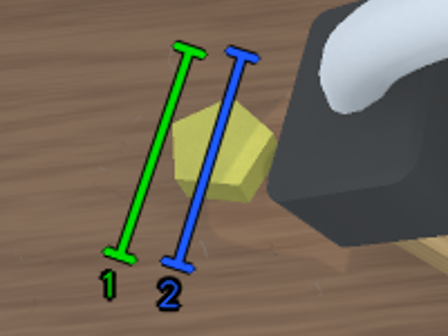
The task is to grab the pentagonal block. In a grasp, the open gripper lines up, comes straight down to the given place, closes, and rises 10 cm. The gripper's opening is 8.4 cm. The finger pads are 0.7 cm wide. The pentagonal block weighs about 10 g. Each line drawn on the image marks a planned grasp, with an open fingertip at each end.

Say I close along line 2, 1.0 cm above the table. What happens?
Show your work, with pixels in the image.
Open fingertips: (177, 264) and (242, 54)
Way in: clear.
The fingers overlap it by 0.4 cm from their tips.
Width at the pads: 3.3 cm
Once gripped, the pads press on it head-on.
Weight: about 10 g
Center of mass: (223, 152), 0.3 cm horizontally from the middle of where it's gripped
The pads can hold that.
Answer: It's held firmly, and lifts cleanly.
